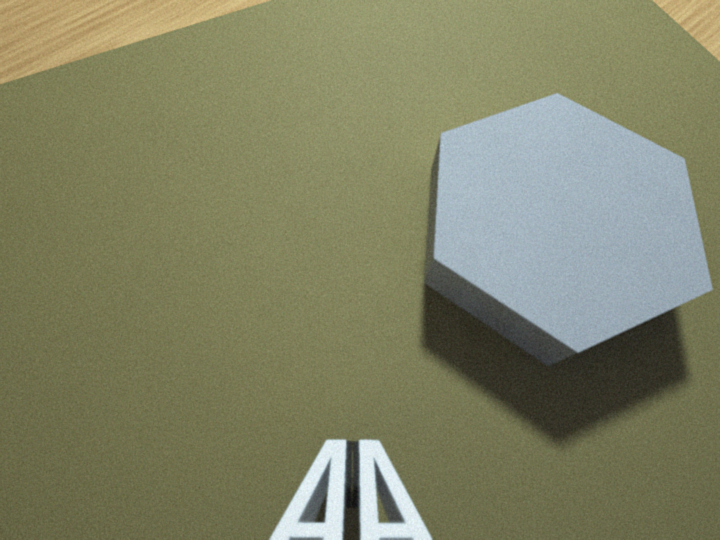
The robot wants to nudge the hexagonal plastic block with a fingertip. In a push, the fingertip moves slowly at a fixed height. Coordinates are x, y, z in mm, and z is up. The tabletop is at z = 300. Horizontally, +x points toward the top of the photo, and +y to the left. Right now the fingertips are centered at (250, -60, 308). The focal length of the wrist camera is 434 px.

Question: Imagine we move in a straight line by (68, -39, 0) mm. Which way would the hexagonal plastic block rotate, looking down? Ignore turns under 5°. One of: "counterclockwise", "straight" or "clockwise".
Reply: clockwise

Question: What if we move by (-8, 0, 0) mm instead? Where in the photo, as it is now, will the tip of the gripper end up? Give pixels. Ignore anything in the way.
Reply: (352, 487)

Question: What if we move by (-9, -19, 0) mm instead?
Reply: (435, 491)

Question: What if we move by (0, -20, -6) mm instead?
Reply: (430, 450)

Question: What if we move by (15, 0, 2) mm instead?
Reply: (353, 383)

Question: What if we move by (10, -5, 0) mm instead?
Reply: (371, 405)
